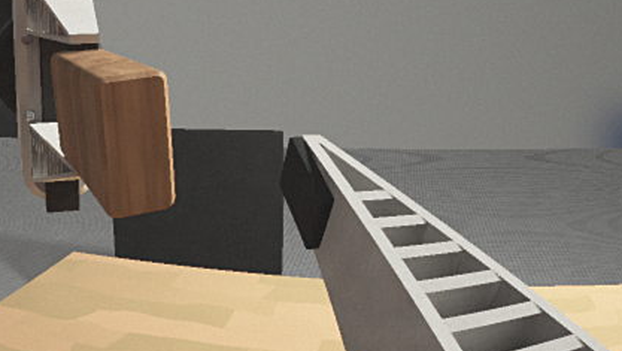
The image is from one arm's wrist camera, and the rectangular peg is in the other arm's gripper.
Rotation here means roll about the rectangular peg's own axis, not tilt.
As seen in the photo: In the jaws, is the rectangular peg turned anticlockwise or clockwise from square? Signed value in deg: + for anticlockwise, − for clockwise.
4.5

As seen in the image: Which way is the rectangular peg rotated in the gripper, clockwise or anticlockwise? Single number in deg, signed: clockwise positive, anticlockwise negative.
-4.5

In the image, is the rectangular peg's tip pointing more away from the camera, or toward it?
Toward
